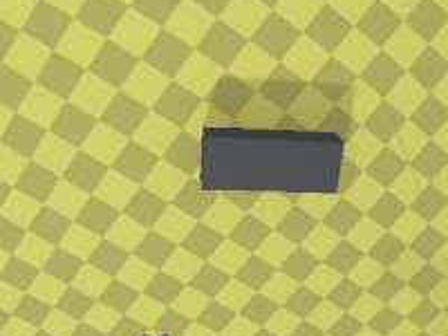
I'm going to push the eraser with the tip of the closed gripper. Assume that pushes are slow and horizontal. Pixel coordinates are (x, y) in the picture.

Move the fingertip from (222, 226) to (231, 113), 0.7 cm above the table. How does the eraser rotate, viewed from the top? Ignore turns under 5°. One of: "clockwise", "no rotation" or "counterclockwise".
clockwise
